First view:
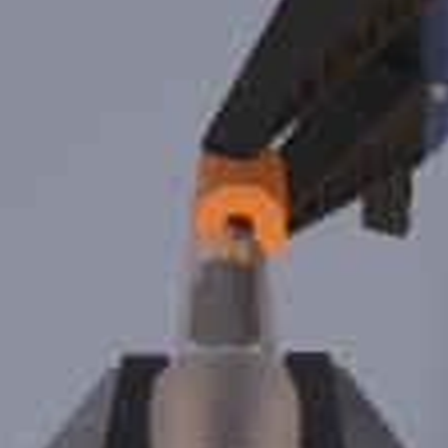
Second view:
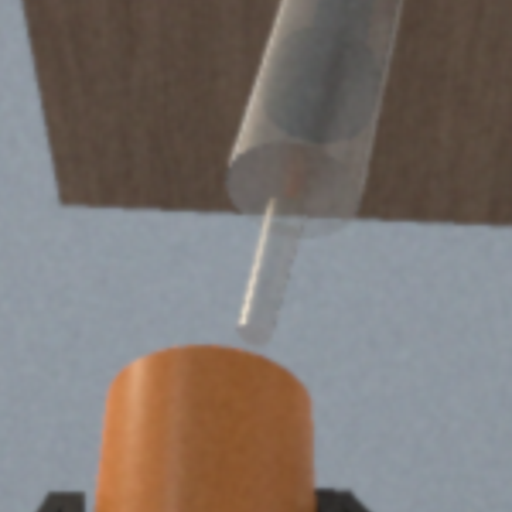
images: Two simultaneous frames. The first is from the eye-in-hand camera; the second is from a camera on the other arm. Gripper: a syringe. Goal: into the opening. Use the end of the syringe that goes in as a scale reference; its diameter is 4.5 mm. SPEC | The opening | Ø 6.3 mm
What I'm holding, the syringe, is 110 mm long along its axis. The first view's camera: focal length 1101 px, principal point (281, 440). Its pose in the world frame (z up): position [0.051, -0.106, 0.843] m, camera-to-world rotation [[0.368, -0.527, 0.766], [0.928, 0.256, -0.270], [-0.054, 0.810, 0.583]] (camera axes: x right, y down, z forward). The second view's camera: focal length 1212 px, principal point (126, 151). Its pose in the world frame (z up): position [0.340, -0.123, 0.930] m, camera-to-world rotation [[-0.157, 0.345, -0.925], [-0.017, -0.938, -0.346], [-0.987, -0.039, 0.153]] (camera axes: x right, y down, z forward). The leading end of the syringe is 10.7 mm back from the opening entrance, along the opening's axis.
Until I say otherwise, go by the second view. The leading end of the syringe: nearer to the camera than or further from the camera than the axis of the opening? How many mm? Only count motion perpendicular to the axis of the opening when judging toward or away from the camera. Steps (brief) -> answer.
The second view: leading end at (254, 335), opening at (209, 405)
The first view: leading end at (224, 233), opening at (239, 227)
Let g be the gap along the axis, d the offset away from the second view's camera, and s the offset to the right in the second view
s ≈ 4.2 mm
In the second view it looks 7.3 mm out along the axis: 0.82 g - 0.57 d + 0.01 s = 7.3
In the first view it looks -2.8 mm across the axis (right is positive): -1.0 d - 0.02 s = -2.8
Solving: g = 10.7 mm, d = 2.7 mm
Answer: 2.7 mm further
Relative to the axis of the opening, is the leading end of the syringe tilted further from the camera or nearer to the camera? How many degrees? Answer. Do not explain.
1 deg further
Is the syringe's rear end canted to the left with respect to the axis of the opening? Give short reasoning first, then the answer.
Leading end at (254, 335)
50 mm back along its center line: (334, 32)
If it were straight, that would be at (256, 34)
The difference has a component of 77.6 px to the right
At about 7.71 px/mm, that's 77.6 / 7.71 = 10.1 mm
Its rear end leans asin(10.1 / 50) = 12° that way, so its leading end points to the left
Answer: No
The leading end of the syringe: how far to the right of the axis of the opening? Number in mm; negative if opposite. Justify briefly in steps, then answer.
Leading end at (254, 335), opening at (209, 405)
Gap along the axis ≈ 10.7 mm
Pushed straight in, it lands at (253, 424)
Its miss has a component of 44.5 px to the right
Scale that way ≈ 10.59 px/mm
Offset = 44.5 / 10.59 = 4.2 mm
Answer: 4.2
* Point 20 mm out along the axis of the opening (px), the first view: (237, 278)
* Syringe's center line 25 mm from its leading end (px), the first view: (224, 276)
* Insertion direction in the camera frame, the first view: [-0.02, -0.63, 0.78]
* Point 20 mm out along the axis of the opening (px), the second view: (215, 248)
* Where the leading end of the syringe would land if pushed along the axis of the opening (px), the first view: (225, 208)
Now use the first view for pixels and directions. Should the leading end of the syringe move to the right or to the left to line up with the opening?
Right
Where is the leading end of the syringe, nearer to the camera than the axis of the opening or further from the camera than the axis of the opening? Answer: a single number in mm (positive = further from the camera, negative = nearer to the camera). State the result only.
-4.1
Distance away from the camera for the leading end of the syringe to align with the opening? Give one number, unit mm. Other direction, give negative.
4.1
